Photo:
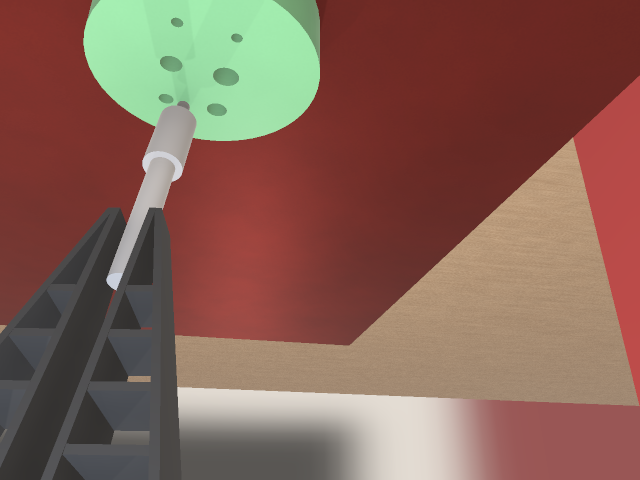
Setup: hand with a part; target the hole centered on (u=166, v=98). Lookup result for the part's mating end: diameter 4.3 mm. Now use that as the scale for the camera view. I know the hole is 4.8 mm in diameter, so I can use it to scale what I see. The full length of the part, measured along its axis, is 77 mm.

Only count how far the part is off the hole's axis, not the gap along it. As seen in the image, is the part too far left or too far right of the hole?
Too far right
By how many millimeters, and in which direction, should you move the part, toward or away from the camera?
1.0 mm toward the camera
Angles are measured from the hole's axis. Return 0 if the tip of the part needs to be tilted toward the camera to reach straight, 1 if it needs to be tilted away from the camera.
0
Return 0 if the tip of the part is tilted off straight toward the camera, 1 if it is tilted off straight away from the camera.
1
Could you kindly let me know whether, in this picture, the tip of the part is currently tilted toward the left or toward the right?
The tip is tilted toward the right.
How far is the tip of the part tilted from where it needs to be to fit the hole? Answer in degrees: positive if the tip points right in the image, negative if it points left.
+7°
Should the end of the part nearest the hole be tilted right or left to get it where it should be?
left
